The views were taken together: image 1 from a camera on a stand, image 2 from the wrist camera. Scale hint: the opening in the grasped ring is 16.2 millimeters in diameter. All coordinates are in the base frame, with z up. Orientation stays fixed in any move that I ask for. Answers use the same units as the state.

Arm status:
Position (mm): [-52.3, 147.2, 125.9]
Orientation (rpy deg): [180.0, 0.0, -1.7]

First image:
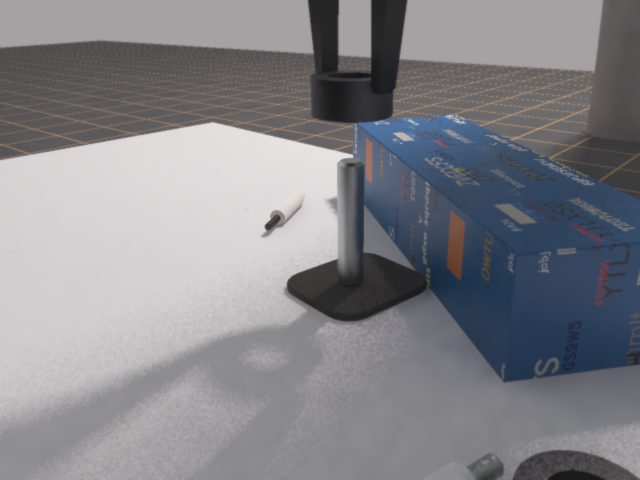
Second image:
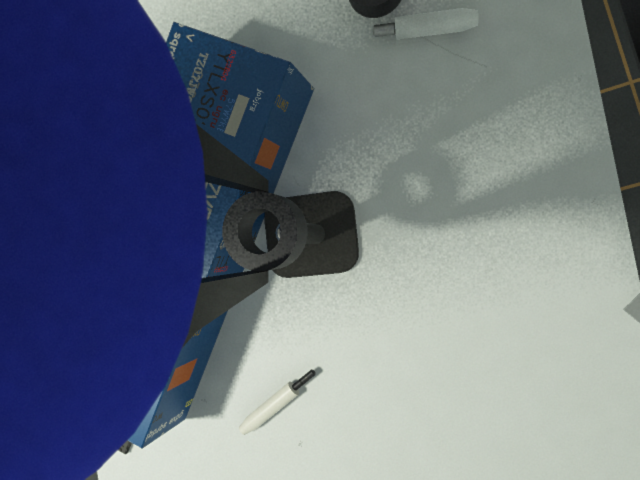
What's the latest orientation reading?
[180.0, 0.0, -1.7]

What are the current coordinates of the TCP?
[-52.3, 147.2, 125.9]

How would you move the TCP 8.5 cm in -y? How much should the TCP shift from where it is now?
[0.0, -85.0, 0.0]
